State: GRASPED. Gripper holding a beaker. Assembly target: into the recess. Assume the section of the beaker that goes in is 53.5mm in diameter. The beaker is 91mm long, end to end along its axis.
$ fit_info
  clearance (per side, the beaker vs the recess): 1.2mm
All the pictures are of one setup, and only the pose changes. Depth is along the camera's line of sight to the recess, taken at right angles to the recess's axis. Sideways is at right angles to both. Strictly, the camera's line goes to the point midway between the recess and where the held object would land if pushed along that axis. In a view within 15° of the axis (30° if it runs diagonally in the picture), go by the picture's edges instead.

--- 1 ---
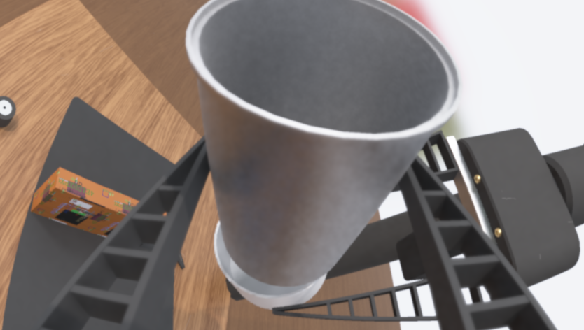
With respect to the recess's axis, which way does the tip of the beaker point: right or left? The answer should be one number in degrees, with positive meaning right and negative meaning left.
-9
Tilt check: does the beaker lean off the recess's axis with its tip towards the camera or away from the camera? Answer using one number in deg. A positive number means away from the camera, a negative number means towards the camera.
-3

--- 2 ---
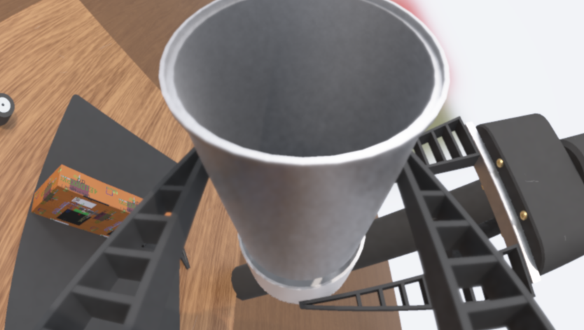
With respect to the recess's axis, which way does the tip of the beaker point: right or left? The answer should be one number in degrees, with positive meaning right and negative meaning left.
0
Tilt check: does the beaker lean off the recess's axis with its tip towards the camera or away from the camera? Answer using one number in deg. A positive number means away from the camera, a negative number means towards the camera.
0

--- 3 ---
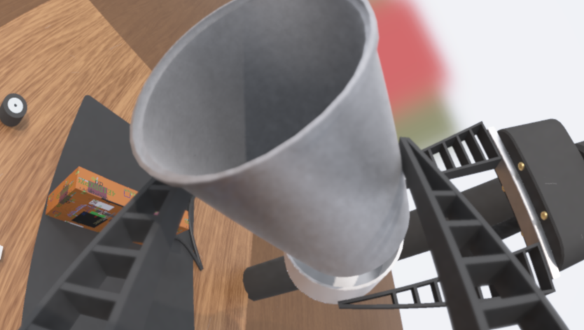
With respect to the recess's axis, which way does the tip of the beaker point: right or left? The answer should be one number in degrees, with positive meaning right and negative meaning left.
21
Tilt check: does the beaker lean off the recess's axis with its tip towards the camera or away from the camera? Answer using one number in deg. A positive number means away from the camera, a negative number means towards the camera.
9

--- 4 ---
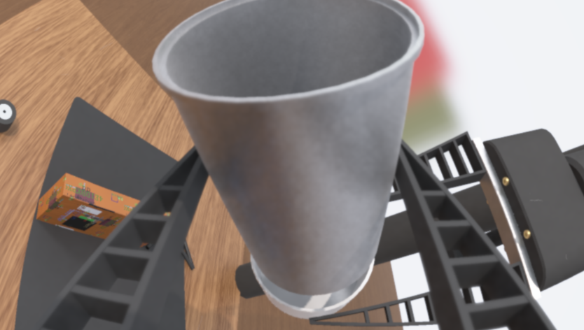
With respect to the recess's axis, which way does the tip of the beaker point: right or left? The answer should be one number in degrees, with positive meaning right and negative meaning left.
8
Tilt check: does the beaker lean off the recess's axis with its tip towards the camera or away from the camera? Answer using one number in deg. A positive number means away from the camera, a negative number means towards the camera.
-10

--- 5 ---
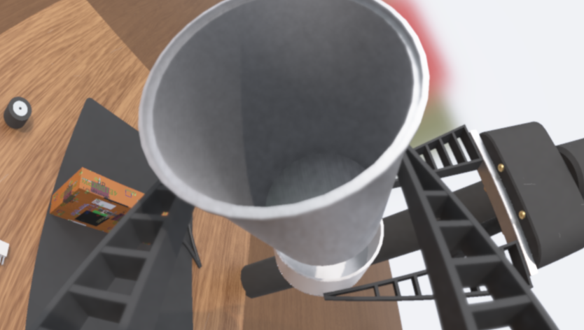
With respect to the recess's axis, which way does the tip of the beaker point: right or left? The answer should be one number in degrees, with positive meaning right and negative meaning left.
8
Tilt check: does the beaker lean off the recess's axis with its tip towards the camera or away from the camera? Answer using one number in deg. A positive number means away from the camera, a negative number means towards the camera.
10
